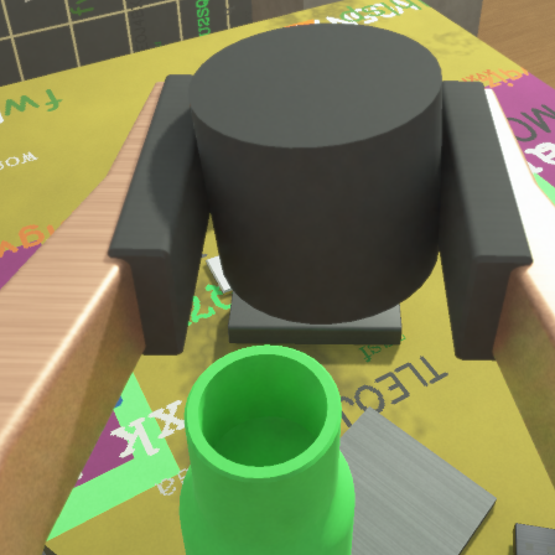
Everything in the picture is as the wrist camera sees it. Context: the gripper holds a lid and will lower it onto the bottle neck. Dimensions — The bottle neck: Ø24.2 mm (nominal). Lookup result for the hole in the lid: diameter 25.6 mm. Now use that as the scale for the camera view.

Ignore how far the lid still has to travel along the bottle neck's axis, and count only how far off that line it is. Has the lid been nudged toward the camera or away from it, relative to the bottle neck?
Away from it
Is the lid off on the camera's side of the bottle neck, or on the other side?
the other side
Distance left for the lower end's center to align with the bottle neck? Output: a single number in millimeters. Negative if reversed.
9.8
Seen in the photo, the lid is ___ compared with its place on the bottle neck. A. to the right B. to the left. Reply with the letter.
A
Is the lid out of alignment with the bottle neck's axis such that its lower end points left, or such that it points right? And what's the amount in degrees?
5° right
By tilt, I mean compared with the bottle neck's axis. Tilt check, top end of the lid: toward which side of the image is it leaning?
Left
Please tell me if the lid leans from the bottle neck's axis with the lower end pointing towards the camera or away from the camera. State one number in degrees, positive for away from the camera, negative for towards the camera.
-3
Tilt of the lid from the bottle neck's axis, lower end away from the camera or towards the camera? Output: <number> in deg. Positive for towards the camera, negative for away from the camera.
3
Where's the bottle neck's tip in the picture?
(263, 406)
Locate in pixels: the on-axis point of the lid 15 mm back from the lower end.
(321, 155)
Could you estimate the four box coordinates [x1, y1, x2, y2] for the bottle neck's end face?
[187, 345, 338, 478]
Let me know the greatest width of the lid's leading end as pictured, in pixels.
219
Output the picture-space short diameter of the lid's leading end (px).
145
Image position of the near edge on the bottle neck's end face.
(261, 478)
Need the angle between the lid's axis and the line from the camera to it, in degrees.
49
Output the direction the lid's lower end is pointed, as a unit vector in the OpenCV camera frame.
[0.06, 0.83, 0.55]
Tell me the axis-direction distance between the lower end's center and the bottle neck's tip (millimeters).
28.7
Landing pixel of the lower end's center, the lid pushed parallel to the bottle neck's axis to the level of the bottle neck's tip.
(325, 372)
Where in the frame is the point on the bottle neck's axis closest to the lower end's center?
(256, 277)
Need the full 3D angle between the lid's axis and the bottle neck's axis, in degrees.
6
